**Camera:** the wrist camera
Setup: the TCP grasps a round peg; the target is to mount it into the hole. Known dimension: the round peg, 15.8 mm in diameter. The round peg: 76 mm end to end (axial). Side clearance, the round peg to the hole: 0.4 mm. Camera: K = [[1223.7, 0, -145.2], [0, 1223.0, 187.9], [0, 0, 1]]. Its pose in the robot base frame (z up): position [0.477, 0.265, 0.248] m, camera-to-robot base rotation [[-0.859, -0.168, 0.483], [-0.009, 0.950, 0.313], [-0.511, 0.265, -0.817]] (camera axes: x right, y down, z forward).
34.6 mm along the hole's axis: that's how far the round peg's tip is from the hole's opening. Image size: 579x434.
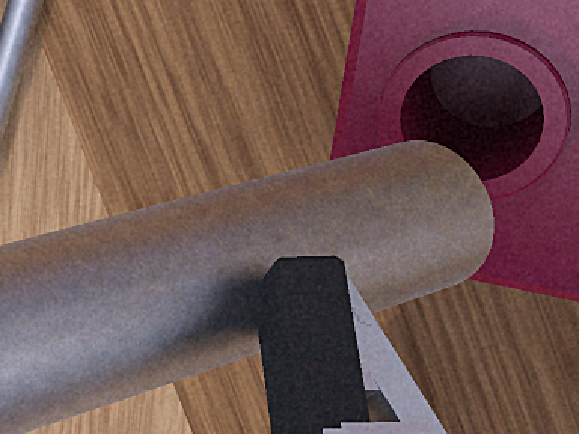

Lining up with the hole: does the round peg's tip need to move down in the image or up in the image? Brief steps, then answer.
Tip at (435, 210), hole at (470, 119)
Gap along the axis ≈ 34.6 mm
Pushed straight in, it lands at (469, 135)
Its miss has a component of 16.0 px down in the image
Scale that way ≈ 7.62 px/mm
Offset = 16.0 / 7.62 = 2.1 mm
Answer: Up

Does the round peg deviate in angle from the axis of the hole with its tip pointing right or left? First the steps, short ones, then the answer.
Tip at (435, 210)
50 mm back along its center line: (58, 323)
If it were straight, that would be at (350, 404)
The difference has a component of 318.7 px left
At about 12.8 px/mm, that's 318.7 / 12.8 = 24.9 mm
Its back end leans asin(24.9 / 50) = 30° that way, so its tip points right
Answer: Right

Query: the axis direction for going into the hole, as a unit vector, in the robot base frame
[0.00, 0.00, -1.00]

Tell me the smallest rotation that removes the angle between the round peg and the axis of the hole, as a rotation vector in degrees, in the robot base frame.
[3, -30, 0]

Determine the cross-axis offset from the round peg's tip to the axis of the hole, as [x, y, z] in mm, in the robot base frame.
[0.2, -2.1, 0.0]
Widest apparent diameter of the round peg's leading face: 115 px
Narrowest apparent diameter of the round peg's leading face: 95 px
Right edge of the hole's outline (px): (543, 128)
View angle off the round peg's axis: 39 deg
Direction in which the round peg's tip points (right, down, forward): [0.87, -0.19, 0.45]
